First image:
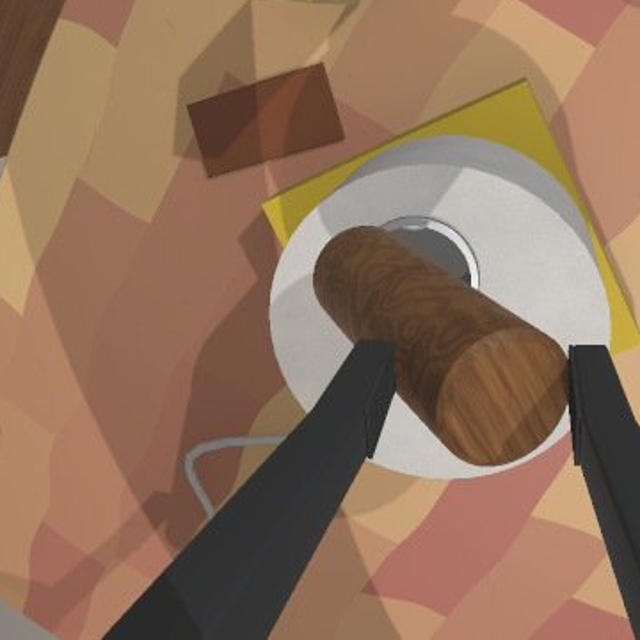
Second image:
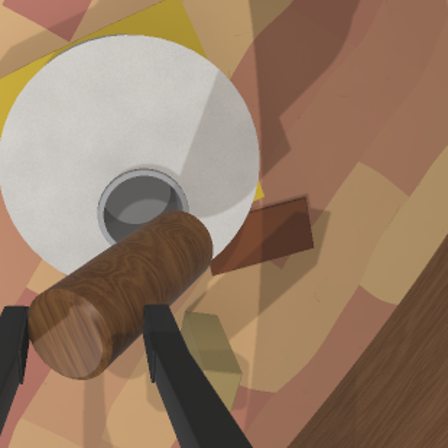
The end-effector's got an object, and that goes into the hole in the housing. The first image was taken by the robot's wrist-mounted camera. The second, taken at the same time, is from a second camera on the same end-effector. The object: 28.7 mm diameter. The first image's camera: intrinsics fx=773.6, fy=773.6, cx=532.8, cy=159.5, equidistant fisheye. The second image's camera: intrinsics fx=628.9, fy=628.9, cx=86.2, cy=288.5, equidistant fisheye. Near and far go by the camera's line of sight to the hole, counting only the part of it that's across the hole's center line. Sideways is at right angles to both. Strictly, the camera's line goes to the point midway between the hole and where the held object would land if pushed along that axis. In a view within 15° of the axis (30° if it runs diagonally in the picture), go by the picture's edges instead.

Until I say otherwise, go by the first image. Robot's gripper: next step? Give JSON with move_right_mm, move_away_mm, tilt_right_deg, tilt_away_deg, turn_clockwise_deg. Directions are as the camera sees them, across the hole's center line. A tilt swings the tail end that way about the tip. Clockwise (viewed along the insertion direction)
{"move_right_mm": 15.0, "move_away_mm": 0.1, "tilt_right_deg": -26, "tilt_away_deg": 16, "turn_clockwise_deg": 0}
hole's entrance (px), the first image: x=416, y=279
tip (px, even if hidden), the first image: x=360, y=274
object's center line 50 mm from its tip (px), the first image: x=432, y=337
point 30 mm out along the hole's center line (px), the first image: x=400, y=317
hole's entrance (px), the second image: x=143, y=214
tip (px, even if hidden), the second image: x=180, y=244
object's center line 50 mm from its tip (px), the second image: x=122, y=291
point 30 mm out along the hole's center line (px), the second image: x=150, y=238
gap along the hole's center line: 16.9 mm
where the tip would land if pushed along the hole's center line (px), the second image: x=174, y=230
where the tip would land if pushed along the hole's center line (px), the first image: x=372, y=255

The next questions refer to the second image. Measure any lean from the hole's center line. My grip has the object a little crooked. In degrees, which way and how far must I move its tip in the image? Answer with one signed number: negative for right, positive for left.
28.7°
